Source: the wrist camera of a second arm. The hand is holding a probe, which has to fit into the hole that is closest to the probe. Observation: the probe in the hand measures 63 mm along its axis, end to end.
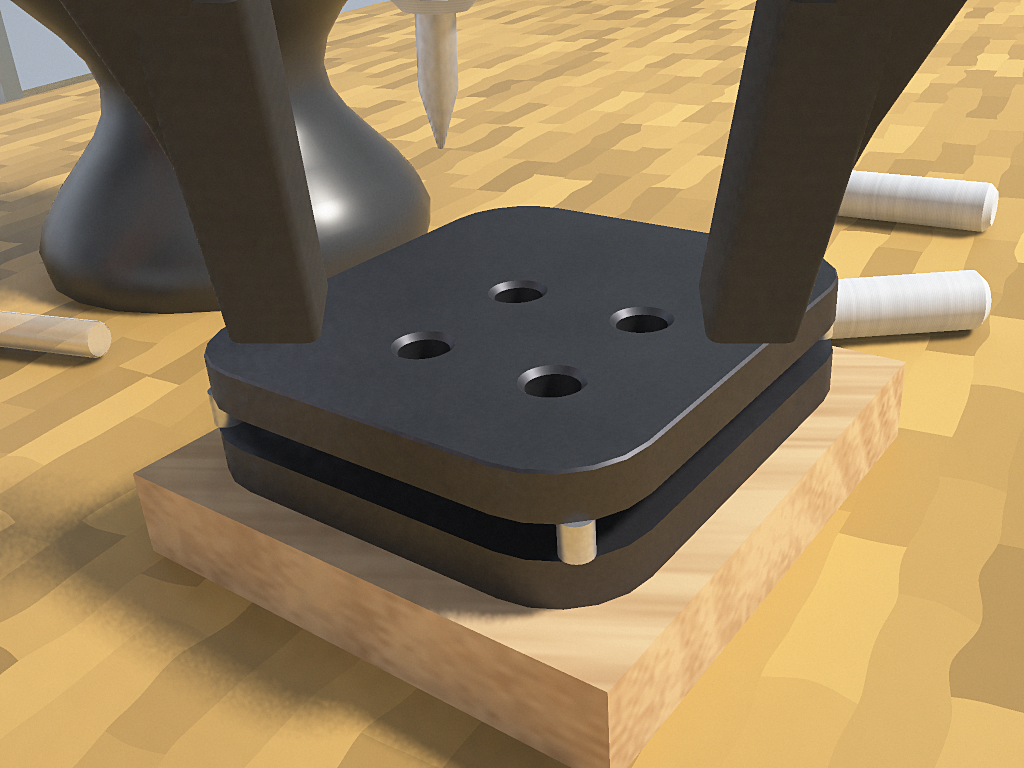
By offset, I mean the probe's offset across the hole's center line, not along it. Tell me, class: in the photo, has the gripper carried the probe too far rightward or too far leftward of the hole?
It has carried it too far rightward.
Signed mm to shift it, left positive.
5.7 mm
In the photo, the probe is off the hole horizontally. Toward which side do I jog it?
The left side
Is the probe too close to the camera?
No.
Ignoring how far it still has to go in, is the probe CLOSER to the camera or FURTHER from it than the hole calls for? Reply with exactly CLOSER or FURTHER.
FURTHER
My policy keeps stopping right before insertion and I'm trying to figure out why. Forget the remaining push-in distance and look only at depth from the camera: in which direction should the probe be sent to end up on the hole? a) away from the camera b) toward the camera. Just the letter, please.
b
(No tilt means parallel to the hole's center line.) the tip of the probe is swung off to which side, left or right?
left
